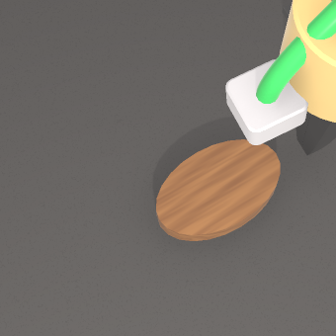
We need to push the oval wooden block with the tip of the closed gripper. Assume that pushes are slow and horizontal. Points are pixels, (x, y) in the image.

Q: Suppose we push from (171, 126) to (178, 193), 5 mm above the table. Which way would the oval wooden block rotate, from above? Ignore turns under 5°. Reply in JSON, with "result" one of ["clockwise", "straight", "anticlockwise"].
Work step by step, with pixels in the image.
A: In the image, it goes mostly down.
The center of mass is at (218, 189).
The push's line passes left of the center of mass.
Pushing down, left of the center of mass, turns it counterclockwise.
Answer: {"result": "anticlockwise"}
